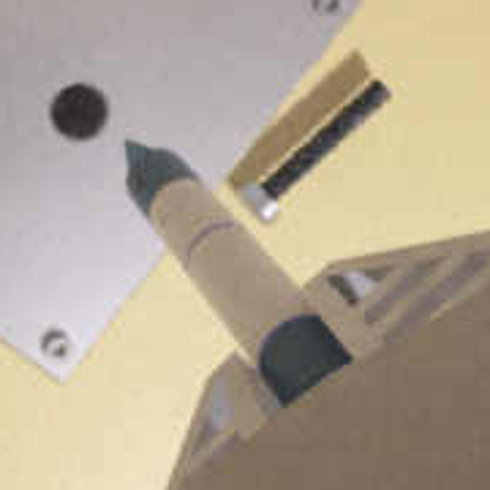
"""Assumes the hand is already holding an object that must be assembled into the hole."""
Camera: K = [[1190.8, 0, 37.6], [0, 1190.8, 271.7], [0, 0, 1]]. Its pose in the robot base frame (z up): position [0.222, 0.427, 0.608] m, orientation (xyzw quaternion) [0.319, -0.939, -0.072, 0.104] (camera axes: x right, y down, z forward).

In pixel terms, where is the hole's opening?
x=79, y=111
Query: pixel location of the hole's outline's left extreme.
x=52, y=111
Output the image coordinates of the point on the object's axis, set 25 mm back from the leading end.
x=175, y=201
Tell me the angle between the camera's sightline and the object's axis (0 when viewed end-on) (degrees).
24
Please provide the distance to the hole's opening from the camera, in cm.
21.2 cm
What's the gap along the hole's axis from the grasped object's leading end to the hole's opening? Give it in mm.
Can't tell exactly from nearly end-on: probably 12 to 34 mm. A look from the side would help.
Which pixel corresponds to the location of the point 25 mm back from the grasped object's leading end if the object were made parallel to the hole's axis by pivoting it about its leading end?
x=168, y=160
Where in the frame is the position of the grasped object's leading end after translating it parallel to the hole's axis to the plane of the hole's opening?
x=89, y=125
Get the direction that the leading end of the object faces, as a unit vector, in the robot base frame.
[0.18, -0.15, -0.97]
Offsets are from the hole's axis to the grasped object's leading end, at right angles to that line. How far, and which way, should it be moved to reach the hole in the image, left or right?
2 mm left
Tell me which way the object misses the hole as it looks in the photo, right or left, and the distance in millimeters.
Right, 2 millimeters
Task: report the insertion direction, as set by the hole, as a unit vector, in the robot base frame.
[0.00, 0.00, -1.00]
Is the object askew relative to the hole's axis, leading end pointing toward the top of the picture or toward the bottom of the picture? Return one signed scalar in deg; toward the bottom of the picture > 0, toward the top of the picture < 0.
-13
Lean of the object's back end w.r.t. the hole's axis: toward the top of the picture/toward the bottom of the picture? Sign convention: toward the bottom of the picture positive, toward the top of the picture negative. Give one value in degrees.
13
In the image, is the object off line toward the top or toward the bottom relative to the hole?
Toward the bottom
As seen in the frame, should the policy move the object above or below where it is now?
Above
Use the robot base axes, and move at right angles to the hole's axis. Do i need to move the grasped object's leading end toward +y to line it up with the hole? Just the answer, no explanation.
no
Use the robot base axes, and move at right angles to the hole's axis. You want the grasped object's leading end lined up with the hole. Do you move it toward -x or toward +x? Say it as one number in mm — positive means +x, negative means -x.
3
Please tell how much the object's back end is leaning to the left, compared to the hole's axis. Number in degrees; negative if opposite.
-3
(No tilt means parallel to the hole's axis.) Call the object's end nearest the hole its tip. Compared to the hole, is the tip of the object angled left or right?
Left.
